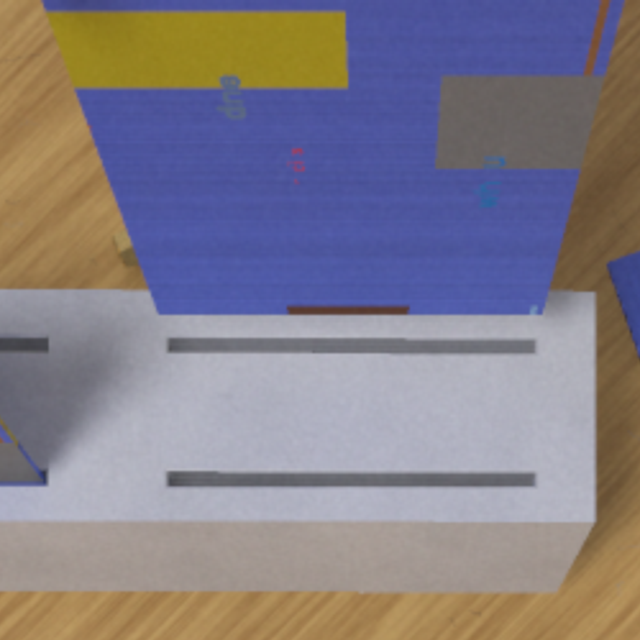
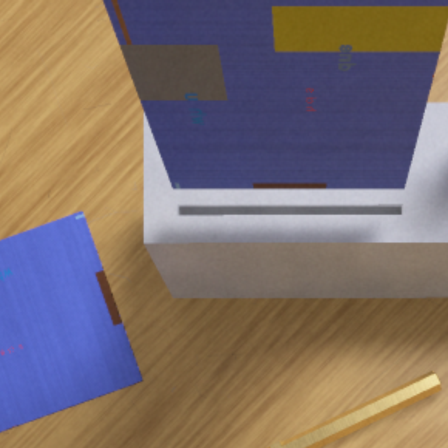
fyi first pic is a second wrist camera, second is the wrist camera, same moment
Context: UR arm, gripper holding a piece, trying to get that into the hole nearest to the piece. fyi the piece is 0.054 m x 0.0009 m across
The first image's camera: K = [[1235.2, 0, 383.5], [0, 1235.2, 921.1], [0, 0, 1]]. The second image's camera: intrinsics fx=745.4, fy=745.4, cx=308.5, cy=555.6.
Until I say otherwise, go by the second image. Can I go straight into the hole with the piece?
Yes. It's lined up and straight, so slide it straight in.
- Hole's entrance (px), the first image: (352, 344)
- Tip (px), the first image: (350, 311)
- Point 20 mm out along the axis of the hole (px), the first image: (349, 274)
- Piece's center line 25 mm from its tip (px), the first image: (344, 209)
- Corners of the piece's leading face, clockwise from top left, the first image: (168, 308), (532, 308), (532, 315), (168, 315)
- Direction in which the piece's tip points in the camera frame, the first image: [0.00, 0.00, 1.00]
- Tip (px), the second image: (288, 187)
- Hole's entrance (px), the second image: (290, 210)
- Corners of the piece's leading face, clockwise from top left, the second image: (178, 185), (398, 185), (398, 189), (178, 189)
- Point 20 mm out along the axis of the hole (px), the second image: (287, 167)
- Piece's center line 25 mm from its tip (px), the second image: (285, 125)
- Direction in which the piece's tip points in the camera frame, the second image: [0.00, 0.00, 1.00]
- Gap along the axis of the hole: 10.6 mm
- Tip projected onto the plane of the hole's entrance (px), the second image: (290, 208)
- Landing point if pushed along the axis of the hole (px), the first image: (351, 347)
